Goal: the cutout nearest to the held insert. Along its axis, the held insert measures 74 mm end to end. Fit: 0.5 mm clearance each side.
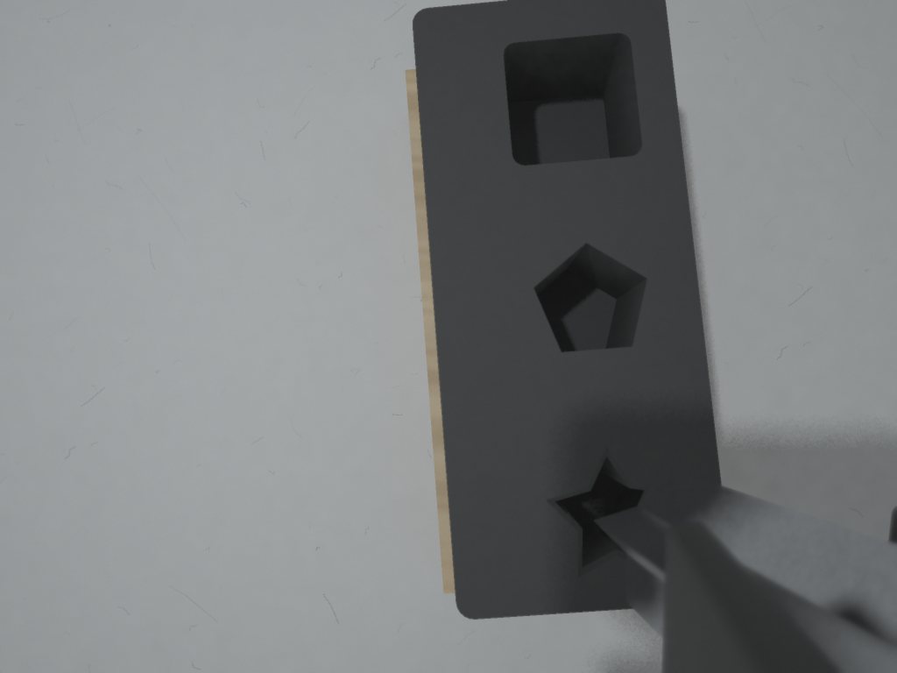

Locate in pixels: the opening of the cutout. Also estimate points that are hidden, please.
(613, 517)
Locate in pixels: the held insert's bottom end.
(659, 535)
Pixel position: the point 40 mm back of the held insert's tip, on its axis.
(828, 638)
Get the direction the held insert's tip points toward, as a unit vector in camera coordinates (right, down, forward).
[-0.07, 0.06, 1.00]
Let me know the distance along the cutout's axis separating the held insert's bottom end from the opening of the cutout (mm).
31.3 mm
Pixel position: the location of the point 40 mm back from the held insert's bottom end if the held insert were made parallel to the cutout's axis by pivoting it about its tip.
(783, 626)
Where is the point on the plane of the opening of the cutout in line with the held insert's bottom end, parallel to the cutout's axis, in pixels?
(615, 502)
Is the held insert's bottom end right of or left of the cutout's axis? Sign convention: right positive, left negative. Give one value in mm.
+0.5
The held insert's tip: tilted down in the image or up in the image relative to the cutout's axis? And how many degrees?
up, 1.7°
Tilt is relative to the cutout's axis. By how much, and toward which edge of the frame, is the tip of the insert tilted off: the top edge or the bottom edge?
1.7° toward the top edge
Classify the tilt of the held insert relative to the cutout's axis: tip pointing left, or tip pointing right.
left
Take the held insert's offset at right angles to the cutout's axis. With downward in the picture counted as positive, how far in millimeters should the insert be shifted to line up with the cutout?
+2.9 mm
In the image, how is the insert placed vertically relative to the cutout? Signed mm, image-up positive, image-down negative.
+2.9 mm
